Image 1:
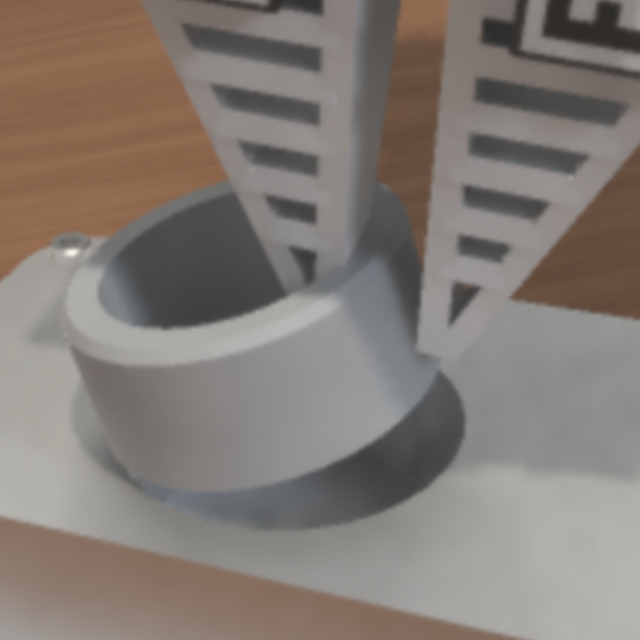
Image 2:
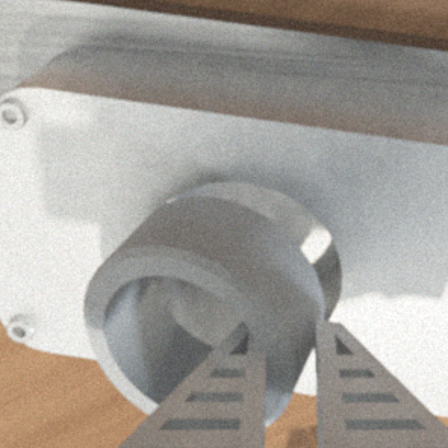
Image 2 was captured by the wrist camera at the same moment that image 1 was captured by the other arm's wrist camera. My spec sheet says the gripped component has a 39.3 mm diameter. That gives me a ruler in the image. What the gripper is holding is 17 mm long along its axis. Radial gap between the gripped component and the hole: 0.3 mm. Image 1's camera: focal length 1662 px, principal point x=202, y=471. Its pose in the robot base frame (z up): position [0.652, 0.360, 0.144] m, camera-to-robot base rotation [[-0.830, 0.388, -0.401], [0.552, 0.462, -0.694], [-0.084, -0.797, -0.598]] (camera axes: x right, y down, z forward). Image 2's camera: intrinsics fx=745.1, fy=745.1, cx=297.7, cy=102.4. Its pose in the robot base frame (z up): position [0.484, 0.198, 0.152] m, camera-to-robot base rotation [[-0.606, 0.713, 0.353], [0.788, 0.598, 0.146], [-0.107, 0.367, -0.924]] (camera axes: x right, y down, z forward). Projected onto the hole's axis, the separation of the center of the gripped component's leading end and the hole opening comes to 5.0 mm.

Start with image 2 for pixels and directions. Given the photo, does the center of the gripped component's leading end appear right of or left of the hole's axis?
left

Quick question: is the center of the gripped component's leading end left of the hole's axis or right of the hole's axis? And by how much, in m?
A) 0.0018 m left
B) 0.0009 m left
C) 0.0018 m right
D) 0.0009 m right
A

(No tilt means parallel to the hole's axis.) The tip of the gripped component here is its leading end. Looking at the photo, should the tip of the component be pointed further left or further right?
It should be pointed further left.

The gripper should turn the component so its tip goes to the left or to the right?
So the tip goes to the left.

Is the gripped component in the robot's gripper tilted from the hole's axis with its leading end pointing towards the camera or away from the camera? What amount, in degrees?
5° towards

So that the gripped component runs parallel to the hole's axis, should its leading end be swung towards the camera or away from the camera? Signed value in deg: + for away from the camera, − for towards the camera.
5
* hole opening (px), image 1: x=289, y=421
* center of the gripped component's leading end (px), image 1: x=271, y=383
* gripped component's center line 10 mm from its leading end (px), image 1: x=246, y=309
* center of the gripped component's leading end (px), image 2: x=223, y=289
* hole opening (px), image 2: x=238, y=274
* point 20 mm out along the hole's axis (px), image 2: x=217, y=343
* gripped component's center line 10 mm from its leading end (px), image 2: x=200, y=323
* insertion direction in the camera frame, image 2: [0.11, -0.37, 0.92]
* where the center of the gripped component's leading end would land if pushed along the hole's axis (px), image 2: x=229, y=273
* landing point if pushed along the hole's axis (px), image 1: x=274, y=419

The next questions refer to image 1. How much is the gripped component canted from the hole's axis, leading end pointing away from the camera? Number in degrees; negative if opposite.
-2
